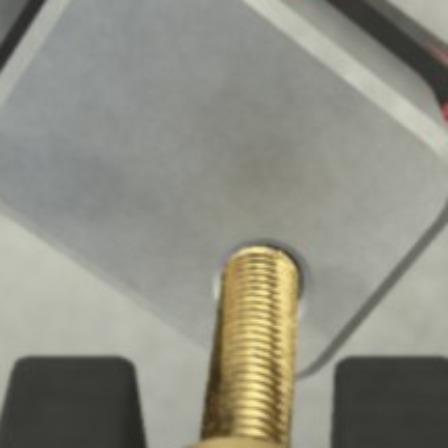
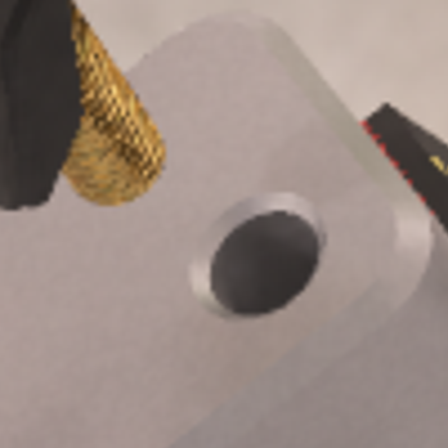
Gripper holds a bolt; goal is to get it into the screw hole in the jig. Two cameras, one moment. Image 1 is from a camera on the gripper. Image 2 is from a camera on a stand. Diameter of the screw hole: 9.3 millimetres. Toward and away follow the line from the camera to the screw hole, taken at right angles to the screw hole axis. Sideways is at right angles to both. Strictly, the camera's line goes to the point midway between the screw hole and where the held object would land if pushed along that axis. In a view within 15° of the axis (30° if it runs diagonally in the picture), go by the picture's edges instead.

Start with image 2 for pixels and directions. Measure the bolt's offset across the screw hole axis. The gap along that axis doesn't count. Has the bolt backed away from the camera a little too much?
Yes
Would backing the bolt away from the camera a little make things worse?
Yes
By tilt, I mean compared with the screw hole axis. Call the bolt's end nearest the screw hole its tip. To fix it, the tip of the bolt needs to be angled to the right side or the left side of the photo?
It needs to be angled to the right side.
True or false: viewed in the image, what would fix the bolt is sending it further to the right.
True
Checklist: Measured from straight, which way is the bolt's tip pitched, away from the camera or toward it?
The tip is pitched 9° away from the camera.
